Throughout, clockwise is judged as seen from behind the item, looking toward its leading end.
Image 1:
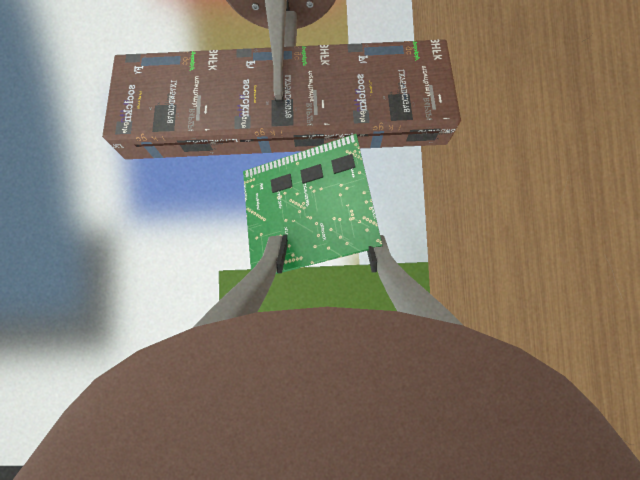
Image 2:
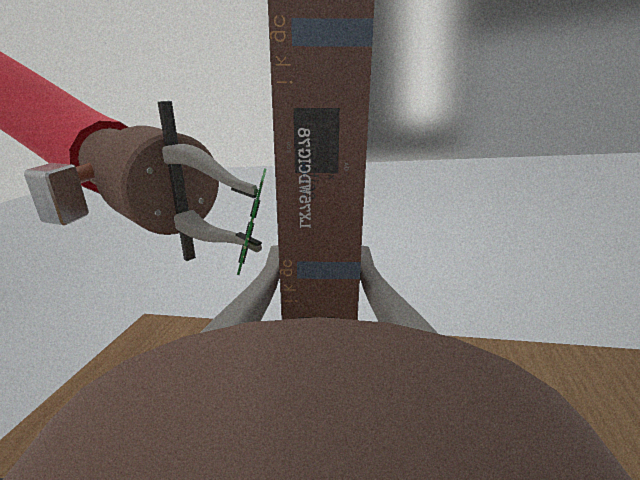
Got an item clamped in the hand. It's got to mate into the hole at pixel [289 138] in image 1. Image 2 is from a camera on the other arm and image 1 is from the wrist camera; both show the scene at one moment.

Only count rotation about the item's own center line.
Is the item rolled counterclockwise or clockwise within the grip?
Counterclockwise
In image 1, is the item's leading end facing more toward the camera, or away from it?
Away
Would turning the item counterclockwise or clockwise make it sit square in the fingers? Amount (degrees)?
17.1 deg clockwise
